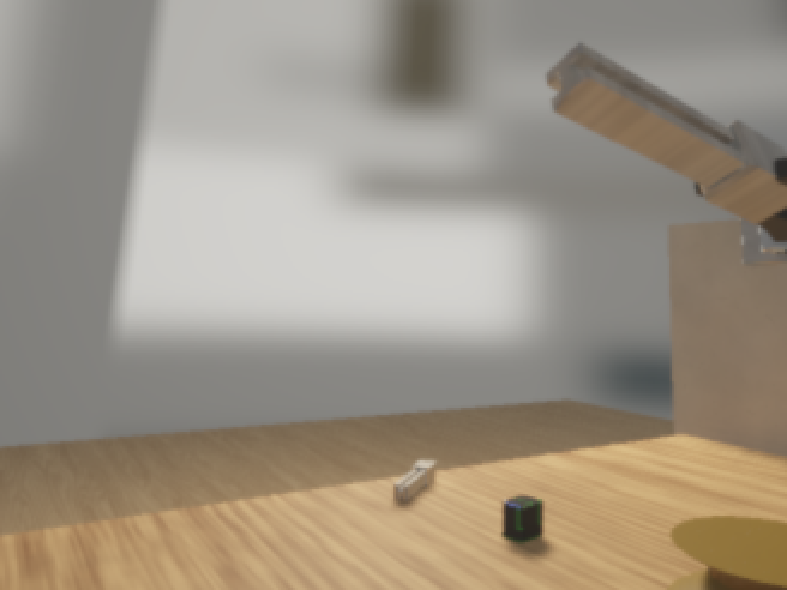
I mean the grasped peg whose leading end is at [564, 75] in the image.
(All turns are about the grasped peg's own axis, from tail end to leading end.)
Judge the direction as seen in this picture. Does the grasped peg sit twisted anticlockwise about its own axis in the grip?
yes
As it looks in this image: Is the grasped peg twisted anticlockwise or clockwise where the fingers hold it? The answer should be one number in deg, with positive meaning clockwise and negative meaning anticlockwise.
-26
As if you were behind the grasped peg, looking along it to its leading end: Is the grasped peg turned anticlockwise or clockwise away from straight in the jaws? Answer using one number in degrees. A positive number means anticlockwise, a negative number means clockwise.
-26
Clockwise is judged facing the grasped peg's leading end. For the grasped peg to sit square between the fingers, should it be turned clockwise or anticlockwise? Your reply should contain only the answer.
clockwise
